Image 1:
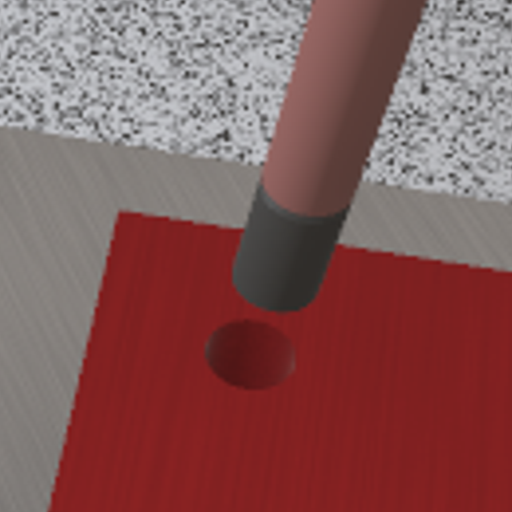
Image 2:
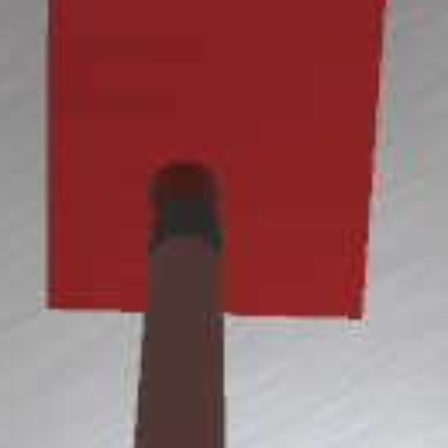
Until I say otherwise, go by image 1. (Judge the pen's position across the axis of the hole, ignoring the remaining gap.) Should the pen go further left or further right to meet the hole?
left
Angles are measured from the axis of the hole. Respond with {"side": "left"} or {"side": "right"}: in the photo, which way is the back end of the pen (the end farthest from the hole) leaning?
{"side": "right"}
